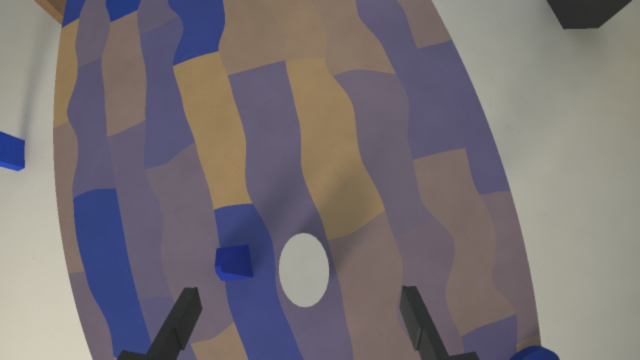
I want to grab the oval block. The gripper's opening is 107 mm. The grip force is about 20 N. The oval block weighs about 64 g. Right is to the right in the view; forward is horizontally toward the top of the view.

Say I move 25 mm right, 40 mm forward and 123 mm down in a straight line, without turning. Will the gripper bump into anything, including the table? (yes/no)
no
